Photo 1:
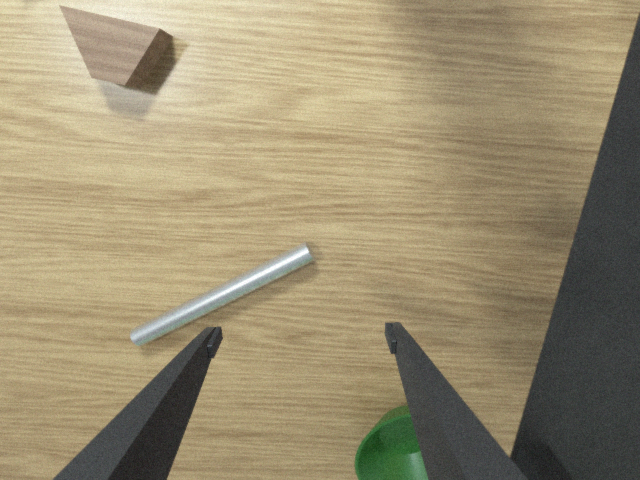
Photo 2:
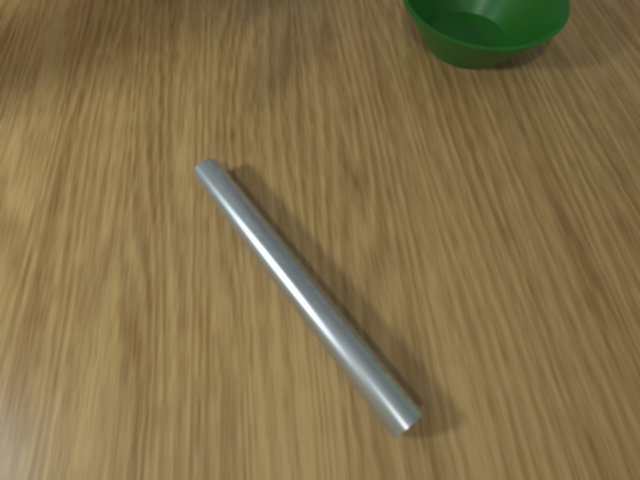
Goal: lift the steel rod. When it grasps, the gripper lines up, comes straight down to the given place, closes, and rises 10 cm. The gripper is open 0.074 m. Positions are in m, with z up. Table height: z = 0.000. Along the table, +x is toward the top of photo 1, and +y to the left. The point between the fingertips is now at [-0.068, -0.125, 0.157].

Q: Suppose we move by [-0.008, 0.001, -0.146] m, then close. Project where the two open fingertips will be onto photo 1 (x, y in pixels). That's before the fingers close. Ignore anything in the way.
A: [266, 246] and [353, 243]

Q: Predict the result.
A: A finger catches its edge, and pushes it aside.
